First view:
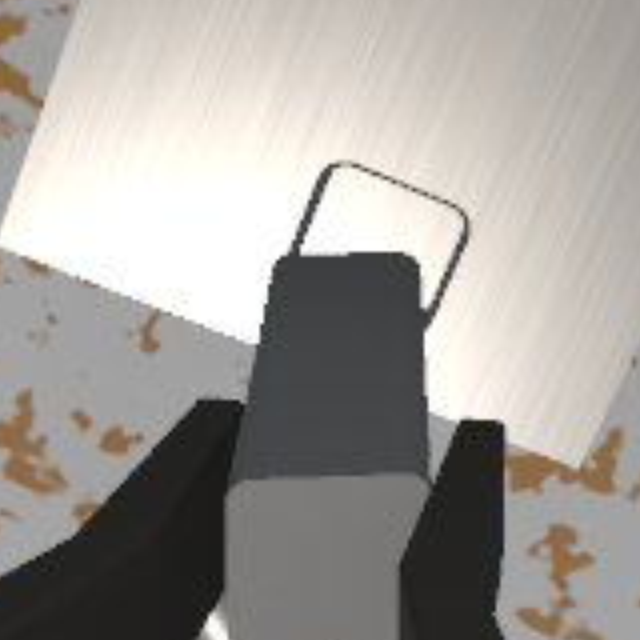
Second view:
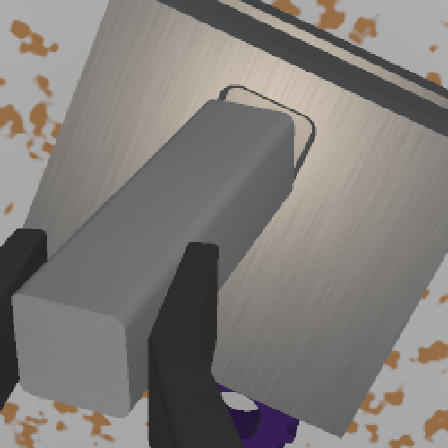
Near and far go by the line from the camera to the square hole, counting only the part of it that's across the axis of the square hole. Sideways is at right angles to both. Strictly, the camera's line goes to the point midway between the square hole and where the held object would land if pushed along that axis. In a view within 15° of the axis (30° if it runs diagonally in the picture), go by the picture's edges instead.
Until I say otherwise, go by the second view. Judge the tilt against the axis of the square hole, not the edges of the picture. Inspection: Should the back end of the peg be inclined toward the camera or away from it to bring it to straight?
The back end should be inclined 7.6° toward the camera.

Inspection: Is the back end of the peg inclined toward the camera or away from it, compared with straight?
The back end is inclined 7.6° away from the camera.

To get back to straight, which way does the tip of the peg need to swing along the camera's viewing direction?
Away from the camera

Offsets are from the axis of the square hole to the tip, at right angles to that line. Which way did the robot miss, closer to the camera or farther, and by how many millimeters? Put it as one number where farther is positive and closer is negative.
-5 mm

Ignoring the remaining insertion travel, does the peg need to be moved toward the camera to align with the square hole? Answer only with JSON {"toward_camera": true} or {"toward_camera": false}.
{"toward_camera": false}

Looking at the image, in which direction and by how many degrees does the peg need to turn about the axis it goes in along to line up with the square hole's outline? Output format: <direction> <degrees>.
clockwise 20.9

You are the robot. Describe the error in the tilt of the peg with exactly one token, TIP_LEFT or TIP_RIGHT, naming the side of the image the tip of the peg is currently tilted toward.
TIP_RIGHT

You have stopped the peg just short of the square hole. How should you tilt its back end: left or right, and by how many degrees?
Right, 7.6°

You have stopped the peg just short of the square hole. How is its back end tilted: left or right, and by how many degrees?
Left, 7.6°
